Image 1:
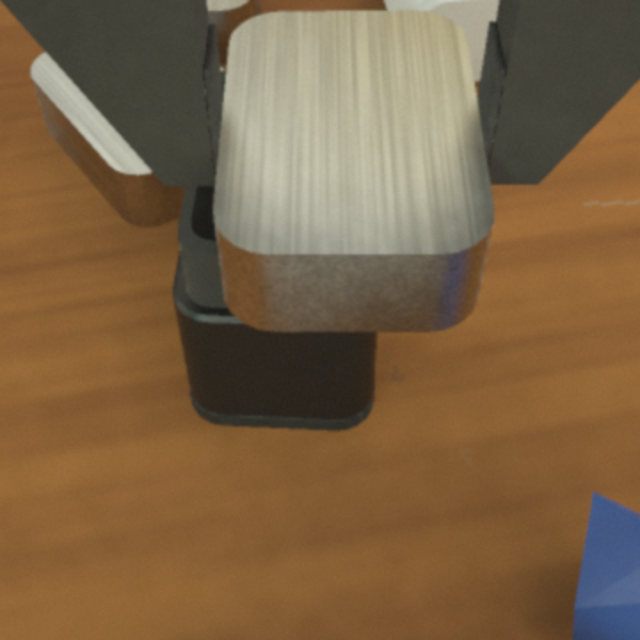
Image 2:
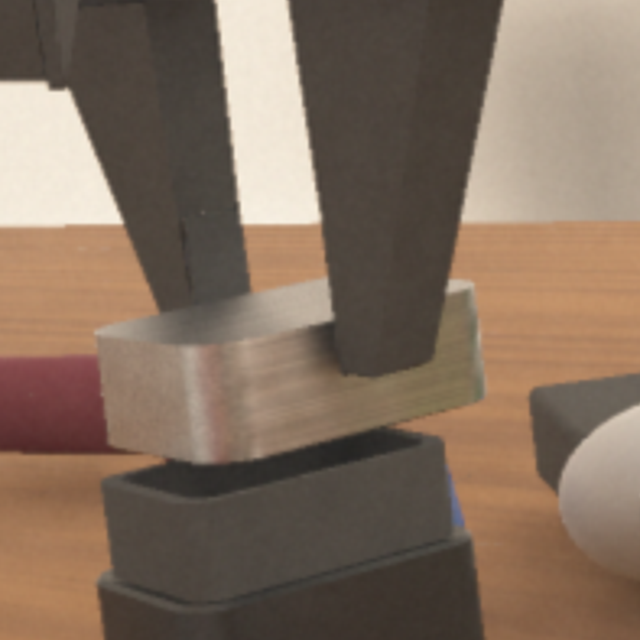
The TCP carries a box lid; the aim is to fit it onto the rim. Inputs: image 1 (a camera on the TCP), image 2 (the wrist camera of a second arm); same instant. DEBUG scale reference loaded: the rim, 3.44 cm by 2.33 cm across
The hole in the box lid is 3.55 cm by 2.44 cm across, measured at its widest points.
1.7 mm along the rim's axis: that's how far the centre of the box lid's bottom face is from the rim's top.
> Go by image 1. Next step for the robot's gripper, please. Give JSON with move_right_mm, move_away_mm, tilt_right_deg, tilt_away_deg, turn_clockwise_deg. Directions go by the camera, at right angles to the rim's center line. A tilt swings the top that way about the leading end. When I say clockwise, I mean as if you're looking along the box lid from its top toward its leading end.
{"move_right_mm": -8.5, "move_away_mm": 9.8, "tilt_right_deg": 0, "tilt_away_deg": 0, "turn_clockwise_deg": 2}
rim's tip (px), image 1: (280, 154)
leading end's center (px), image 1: (347, 199)
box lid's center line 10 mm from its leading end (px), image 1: (349, 140)
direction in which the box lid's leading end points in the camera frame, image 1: [0.04, 0.65, 0.76]
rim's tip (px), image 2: (271, 460)
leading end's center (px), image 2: (298, 419)
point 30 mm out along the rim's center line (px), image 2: (238, 195)
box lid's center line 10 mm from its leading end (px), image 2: (288, 335)
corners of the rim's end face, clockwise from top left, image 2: (88, 480), (344, 418), (456, 439), (189, 507)
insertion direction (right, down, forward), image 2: [0.12, 0.99, 0.12]
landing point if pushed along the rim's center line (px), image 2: (300, 434)
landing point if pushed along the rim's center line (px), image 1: (347, 209)
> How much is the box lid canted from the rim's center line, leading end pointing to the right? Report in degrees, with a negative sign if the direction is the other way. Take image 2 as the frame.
0
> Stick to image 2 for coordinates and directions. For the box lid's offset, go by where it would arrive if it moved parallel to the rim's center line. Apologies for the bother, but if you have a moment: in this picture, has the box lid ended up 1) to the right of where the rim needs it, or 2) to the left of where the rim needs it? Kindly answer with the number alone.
1
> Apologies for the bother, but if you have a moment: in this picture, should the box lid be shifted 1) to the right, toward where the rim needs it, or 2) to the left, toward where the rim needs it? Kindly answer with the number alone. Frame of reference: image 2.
2
